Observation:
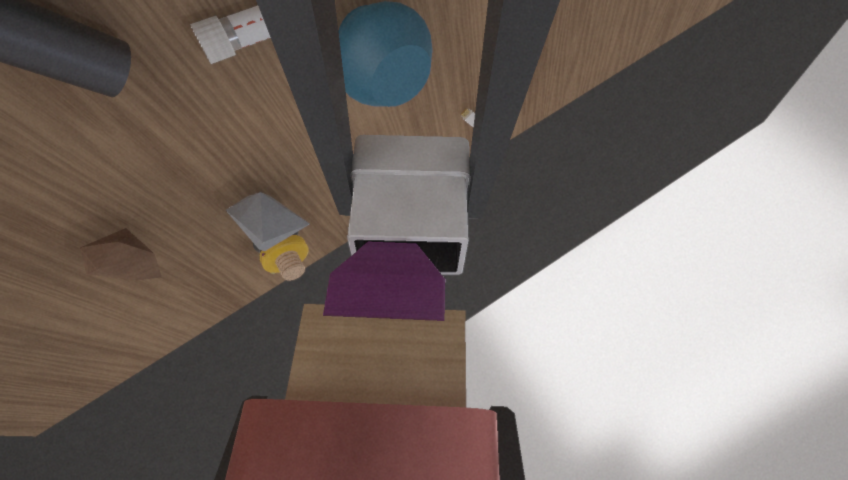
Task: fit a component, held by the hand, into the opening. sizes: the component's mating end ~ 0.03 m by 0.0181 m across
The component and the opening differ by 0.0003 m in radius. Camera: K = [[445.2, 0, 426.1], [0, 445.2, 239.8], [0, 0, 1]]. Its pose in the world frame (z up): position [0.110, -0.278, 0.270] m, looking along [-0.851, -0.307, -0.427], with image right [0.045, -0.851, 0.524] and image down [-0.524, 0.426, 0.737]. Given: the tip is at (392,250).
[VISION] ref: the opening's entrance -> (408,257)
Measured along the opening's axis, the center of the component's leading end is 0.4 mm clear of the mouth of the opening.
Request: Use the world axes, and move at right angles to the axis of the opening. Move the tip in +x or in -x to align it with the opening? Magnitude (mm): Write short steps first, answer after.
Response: Move right ≈ 4.7 mm, along [-0.03, -0.84, 0.54]
Move away from the camera ≈ 4.2 mm, along [-1.00, 0.03, -0.02]
x: 4.7 × -0.03 + 4.2 × -1.0 = -4.3 mm
Answer: -x, 4.3 mm
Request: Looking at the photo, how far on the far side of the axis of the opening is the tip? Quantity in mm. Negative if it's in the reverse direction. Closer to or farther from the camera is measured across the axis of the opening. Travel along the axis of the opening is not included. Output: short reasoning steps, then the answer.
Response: Tip at (392,250), opening at (408,257)
Gap along the axis ≈ 0.4 mm
Pushed straight in, it lands at (392,249)
Its miss has a component of 7.0 px toward the camera
Scale that way ≈ 1.69 px/mm
Offset = 7.0 / 1.69 = 4.1 mm
Answer: -4.1
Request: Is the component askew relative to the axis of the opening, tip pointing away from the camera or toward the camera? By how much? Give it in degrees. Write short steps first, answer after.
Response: Tip at (392,250)
50 mm back along its center line: (375,436)
If it were straight, that would be at (380,436)
The difference has a component of 0.4 px toward the camera
At about 0.65 px/mm, that's 0.4 / 0.65 = 0.6 mm
Its rear end leans asin(0.6 / 50) = 1° that way, so its tip points away from the camera
Answer: Away, 1 deg
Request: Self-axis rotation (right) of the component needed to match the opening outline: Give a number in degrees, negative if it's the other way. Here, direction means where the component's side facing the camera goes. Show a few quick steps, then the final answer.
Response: Across its tip, its midline runs from (368,249) to (416,251)
Matched to the opening, that would run from (368,249) to (416,251)
So it's rolled about 0°
Answer: 0
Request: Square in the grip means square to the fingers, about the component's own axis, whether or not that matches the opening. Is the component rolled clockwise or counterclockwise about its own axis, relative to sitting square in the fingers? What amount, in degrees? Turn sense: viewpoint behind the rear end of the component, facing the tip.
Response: 0 deg
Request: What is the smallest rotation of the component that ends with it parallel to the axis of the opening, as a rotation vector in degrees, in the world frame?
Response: [1, -1, 0]
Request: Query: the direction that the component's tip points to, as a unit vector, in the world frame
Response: [-0.01, -0.56, -0.83]
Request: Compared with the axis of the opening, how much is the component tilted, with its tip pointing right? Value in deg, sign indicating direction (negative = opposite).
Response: +1
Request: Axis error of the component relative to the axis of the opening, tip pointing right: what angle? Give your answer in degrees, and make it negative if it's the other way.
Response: +1
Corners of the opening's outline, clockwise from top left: (353,239), (462,242), (457,272), (360,270)
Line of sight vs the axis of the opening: 61 deg
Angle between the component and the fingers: 0 deg
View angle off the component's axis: 59 deg
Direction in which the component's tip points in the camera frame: [0.04, -0.84, 0.54]
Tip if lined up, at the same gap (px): (408,258)
